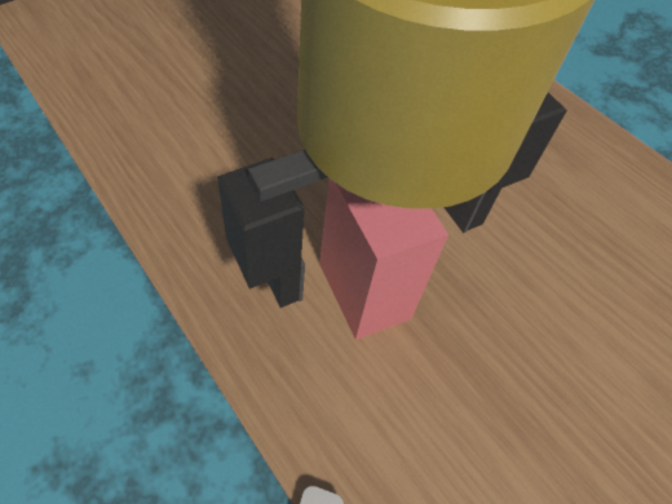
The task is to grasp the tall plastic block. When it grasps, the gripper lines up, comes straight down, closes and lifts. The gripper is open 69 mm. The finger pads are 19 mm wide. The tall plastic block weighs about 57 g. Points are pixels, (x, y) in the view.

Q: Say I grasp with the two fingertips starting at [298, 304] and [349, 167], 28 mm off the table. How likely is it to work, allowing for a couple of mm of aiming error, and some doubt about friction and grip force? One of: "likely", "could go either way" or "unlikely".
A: unlikely
